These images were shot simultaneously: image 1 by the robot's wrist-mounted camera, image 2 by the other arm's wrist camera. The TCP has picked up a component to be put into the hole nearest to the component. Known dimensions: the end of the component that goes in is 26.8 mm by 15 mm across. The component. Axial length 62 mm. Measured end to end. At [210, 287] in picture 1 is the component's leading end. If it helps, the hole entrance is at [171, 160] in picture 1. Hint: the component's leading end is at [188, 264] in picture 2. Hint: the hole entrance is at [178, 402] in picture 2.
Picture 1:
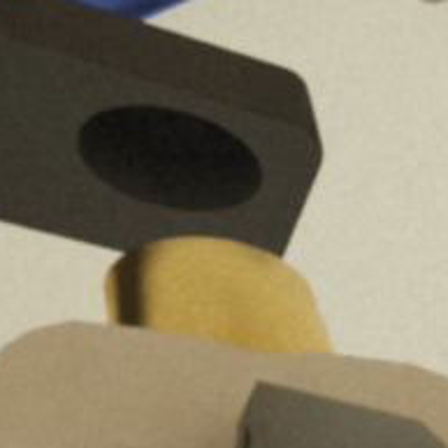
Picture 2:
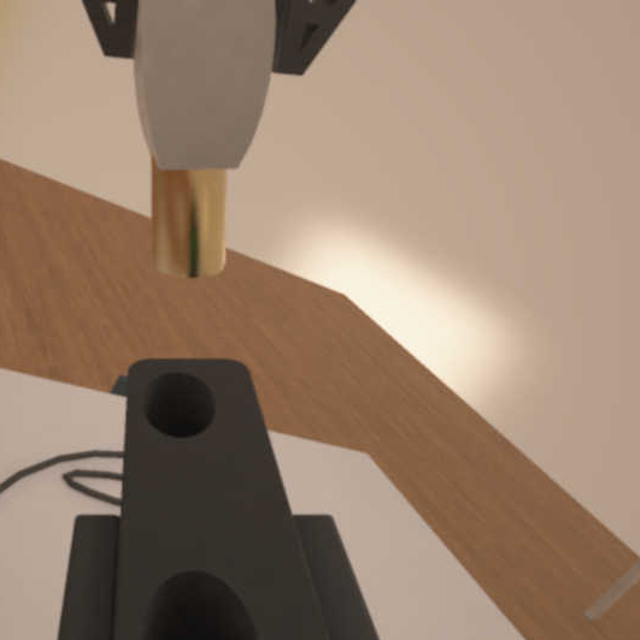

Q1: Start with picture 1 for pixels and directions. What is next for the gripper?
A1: Swing the component's back end 7° to the left, pivoting on its tip. Twist it 2° clockwise, as seen from its back end. Shift the component 5.1 mm to the left and 3.3 mm toward the viewer. Then push it straight in.
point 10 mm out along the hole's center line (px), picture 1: [170, 191]
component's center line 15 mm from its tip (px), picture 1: [228, 359]
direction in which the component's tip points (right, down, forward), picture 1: [-0.27, -0.48, 0.83]
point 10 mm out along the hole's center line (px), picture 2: [179, 361]
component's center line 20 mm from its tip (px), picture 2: [188, 165]
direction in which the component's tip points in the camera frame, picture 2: [0.01, 0.96, 0.29]
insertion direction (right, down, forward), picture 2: [0.00, 0.91, 0.41]
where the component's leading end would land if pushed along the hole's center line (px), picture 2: [184, 388]
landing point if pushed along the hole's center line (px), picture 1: [206, 180]
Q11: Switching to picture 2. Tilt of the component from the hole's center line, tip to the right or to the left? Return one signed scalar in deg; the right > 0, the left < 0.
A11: 1
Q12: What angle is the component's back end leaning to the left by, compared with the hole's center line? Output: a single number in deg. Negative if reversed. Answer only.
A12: 1
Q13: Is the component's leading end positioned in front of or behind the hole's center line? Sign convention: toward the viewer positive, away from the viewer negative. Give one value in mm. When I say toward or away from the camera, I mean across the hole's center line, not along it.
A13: -6.0
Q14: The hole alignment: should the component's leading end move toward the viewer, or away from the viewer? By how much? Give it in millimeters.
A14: toward, 6.0 mm
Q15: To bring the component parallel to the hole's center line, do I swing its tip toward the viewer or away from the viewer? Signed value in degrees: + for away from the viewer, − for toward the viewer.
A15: 7
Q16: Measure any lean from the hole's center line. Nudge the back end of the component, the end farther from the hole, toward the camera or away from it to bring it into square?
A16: Toward the camera
